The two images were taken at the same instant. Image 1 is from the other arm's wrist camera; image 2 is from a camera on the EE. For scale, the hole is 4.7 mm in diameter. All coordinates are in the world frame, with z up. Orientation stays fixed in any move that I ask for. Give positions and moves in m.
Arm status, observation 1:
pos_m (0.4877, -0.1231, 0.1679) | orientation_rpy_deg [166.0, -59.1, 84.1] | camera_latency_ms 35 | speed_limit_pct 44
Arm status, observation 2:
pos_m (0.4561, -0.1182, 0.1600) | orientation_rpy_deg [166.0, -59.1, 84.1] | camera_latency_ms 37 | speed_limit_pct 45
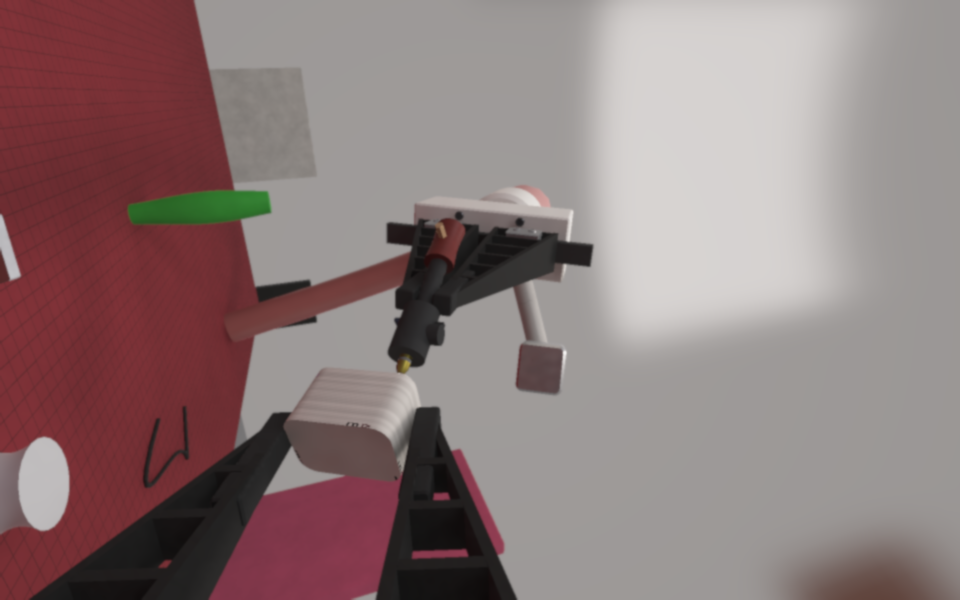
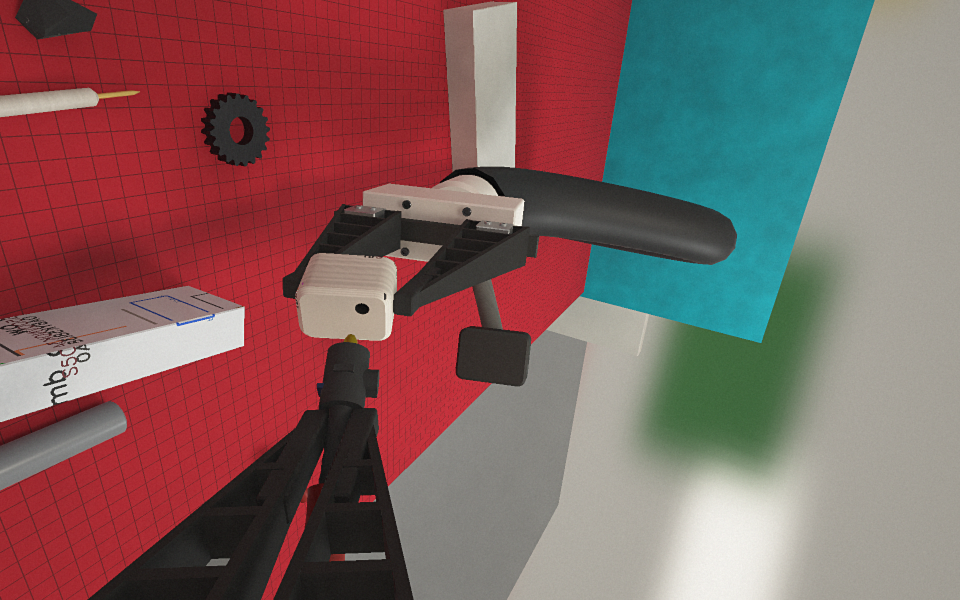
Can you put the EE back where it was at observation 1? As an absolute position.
(0.4877, -0.1231, 0.1679)
